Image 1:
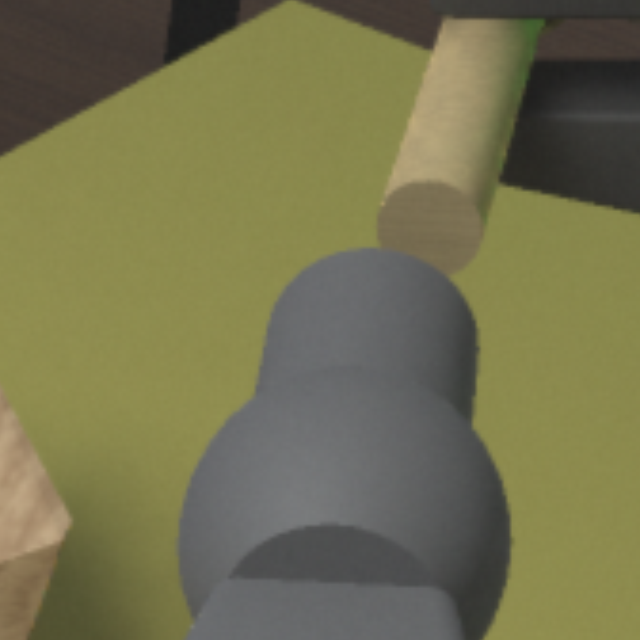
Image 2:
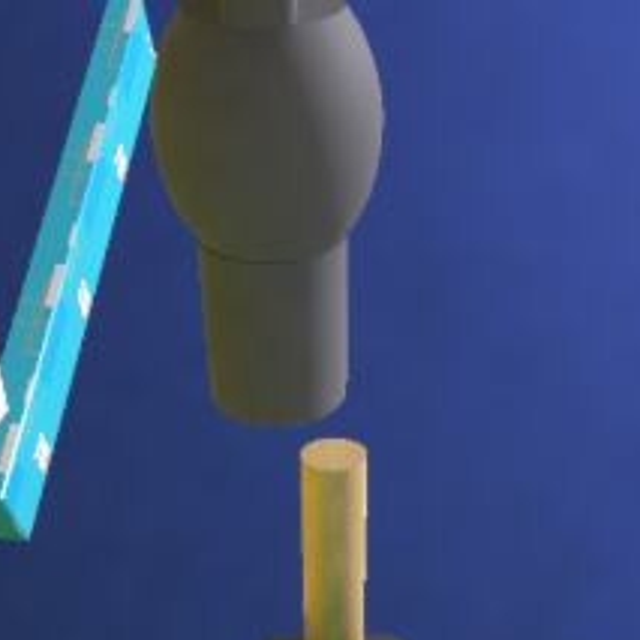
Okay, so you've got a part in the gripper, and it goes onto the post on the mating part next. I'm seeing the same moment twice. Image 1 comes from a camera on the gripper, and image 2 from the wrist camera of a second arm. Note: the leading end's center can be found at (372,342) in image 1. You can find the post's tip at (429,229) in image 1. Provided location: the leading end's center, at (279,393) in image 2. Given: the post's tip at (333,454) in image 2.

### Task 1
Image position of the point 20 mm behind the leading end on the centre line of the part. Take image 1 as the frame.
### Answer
(348,517)
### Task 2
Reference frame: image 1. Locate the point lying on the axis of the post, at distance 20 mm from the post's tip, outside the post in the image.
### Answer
(379,391)
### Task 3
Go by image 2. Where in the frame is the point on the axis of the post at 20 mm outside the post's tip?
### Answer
(333,231)
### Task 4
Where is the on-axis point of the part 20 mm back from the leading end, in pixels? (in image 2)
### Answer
(269,164)
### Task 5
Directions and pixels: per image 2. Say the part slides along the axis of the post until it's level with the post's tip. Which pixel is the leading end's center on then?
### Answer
(280,441)
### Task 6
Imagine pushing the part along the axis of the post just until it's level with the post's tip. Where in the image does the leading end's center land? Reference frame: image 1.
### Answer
(385,304)
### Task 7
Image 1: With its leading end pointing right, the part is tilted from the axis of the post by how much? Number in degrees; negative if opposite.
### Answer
-5
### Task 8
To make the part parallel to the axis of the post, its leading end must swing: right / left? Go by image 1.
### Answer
right
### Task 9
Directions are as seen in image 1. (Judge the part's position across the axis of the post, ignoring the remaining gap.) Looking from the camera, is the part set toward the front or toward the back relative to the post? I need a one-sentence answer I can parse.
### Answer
It is set toward the back.
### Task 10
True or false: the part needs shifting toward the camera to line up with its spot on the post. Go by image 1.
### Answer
True
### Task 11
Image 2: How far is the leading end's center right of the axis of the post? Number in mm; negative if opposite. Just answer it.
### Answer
-5
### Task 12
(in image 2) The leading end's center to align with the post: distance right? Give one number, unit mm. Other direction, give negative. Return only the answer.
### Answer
5
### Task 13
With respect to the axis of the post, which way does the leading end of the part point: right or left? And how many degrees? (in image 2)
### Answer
0°
